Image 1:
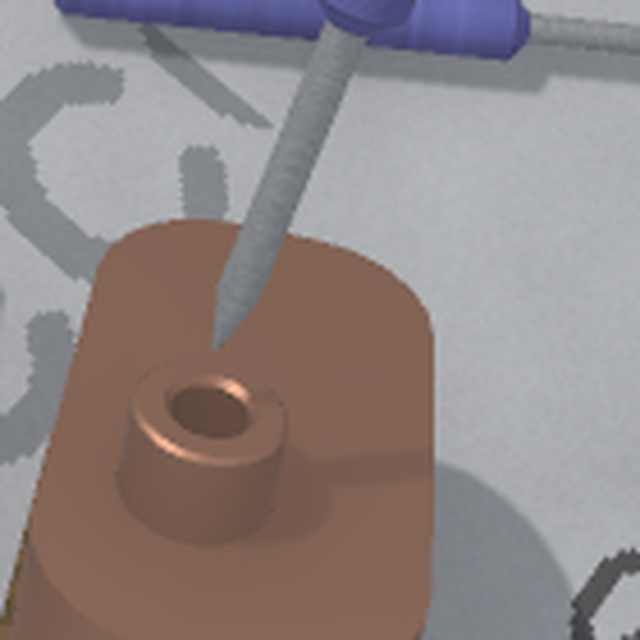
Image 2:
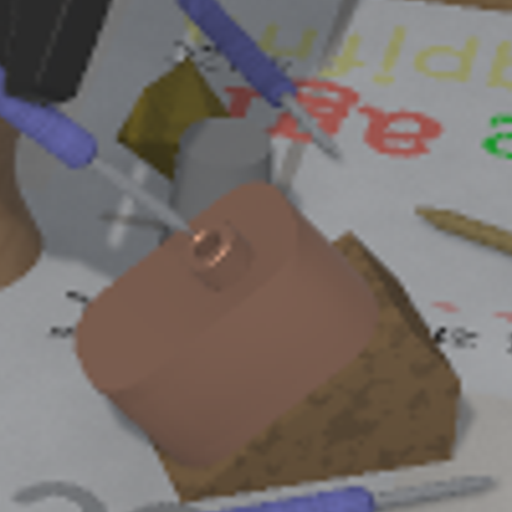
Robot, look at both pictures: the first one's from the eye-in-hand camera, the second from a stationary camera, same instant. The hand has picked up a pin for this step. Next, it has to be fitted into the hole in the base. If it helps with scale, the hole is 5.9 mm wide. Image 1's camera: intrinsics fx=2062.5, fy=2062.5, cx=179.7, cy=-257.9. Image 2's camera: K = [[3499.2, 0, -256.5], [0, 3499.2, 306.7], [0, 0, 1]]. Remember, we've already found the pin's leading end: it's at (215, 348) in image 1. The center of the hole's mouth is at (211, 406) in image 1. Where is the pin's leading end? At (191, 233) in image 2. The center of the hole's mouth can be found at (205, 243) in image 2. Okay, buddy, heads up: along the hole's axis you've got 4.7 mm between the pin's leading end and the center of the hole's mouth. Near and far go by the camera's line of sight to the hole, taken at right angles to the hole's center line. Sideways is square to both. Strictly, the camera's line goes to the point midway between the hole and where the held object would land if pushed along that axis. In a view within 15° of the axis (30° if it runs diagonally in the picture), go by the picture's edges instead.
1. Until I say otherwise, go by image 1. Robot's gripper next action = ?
Tilt the pin's back end 10 degrees left and 10 degrees closer to the camera, pivoting on its leading end. Then push it straight in.
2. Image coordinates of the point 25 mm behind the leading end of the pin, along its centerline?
(340, 44)
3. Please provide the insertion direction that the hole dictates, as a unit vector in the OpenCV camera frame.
[-0.16, 0.92, 0.35]
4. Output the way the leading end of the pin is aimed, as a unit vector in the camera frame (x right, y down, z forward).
[-0.35, 0.91, 0.20]
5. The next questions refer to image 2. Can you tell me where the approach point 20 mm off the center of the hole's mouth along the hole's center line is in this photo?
(147, 185)
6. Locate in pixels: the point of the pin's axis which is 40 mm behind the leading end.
(37, 118)
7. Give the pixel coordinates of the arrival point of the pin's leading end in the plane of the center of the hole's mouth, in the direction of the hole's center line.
(204, 246)
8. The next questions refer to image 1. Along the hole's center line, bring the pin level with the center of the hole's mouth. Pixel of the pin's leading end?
(205, 400)
